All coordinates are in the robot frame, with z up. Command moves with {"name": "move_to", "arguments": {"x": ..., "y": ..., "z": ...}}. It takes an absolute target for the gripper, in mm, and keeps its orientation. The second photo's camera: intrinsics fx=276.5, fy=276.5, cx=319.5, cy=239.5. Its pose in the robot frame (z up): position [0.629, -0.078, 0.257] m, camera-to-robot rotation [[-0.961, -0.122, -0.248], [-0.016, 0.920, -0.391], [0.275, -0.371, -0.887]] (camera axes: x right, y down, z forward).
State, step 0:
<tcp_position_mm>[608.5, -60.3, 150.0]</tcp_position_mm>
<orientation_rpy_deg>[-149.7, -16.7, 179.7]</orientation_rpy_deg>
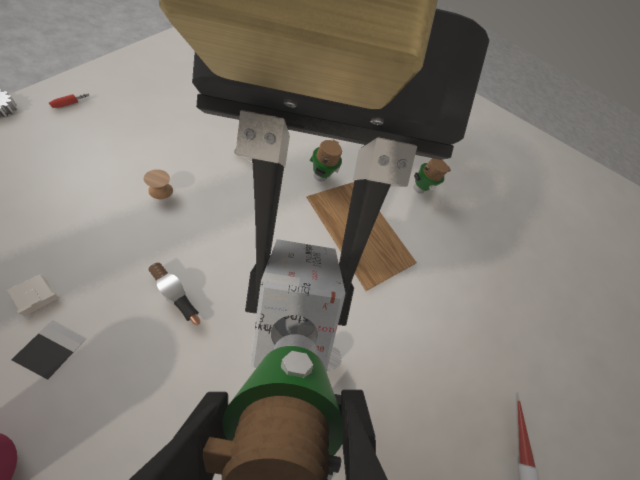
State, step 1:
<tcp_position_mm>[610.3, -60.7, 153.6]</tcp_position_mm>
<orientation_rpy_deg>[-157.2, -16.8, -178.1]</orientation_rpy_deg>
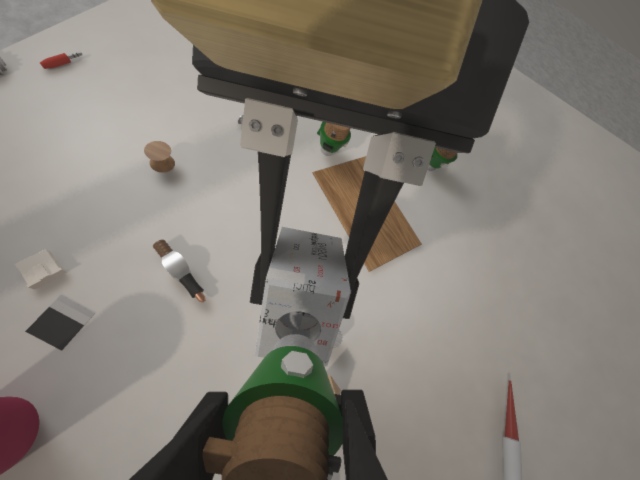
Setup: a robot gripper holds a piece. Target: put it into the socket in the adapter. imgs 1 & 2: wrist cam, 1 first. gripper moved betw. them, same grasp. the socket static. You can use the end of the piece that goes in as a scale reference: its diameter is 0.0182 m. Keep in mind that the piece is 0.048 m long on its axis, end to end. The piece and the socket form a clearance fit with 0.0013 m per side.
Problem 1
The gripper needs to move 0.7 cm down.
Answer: {"name": "move_to", "arguments": {"x": 610.3, "y": -60.7, "z": 146.6}}

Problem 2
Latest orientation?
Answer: [-157.2, -16.8, -178.1]

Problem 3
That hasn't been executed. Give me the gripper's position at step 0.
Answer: [608.5, -60.3, 150.0]

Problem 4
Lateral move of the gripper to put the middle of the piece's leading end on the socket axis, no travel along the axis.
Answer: {"name": "move_to", "arguments": {"x": 610.3, "y": -60.6, "z": 153.5}}
